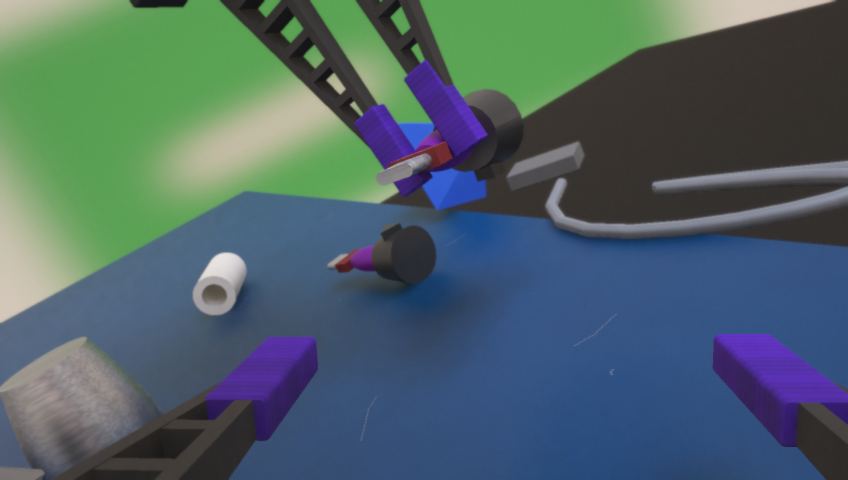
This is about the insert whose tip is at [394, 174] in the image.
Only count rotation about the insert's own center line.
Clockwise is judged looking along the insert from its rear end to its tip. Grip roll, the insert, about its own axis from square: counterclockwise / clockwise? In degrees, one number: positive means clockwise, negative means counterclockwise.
-15
